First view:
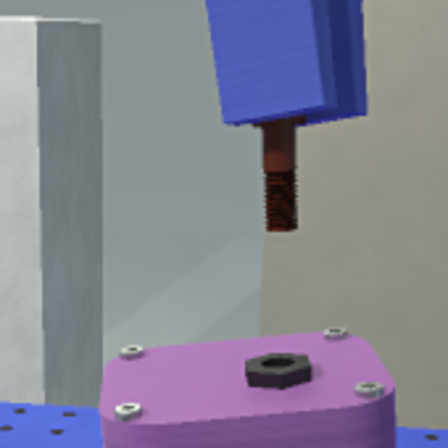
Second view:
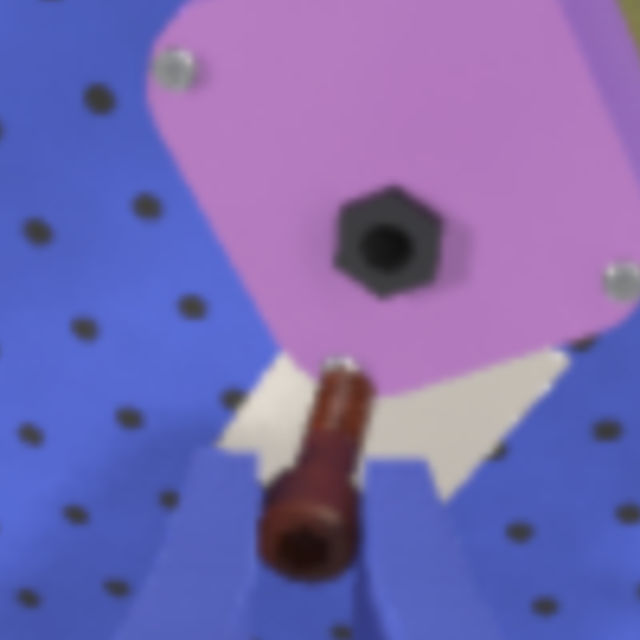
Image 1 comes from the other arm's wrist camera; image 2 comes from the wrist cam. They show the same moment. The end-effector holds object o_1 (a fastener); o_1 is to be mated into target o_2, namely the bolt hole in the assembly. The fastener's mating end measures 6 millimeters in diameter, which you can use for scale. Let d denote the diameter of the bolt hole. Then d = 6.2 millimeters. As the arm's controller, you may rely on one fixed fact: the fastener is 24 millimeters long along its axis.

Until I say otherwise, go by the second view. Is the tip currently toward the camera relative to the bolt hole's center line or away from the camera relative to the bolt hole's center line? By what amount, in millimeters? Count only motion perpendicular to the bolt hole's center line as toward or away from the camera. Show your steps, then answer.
The second view: tip at (347, 389), bolt hole at (386, 249)
The first view: tip at (281, 229), bolt hole at (277, 362)
Let g be the gap along the axis, d the offset away from the second view's camera, and s the offset to the right in the second view
s ≈ 0.4 mm
In the second view it looks 14.1 mm out along the axis: 0.49 g + 0.87 d = 14.1
In the first view it looks 23.2 mm out along the axis: 0.95 g - 0.17 d + 0.25 s = 23.2
Solving: g = 24.7 mm, d = 2.3 mm
Answer: away, 2.3 mm

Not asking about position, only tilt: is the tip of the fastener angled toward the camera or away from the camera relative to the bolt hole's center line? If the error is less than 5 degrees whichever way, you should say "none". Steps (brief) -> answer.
If it were straight, the fastener would be seen about 35° from end-on
It's seen about 36° from end-on
Its back end leans 36 - 35 = 1° away from the camera, so its tip points toward the camera
Answer: none
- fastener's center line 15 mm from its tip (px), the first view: (279, 141)
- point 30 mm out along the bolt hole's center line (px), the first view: (267, 198)
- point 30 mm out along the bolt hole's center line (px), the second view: (339, 399)
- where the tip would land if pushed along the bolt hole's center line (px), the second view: (384, 267)
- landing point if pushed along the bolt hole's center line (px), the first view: (289, 363)
